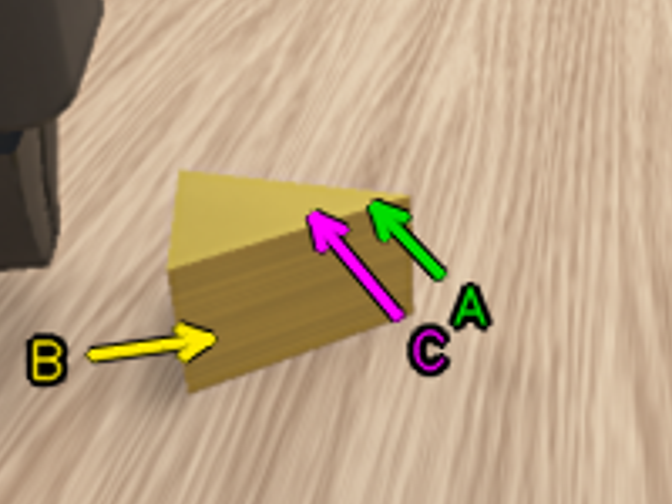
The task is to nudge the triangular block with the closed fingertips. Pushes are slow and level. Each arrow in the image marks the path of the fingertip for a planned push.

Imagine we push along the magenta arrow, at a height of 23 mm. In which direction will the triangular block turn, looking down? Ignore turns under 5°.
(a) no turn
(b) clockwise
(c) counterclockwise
c
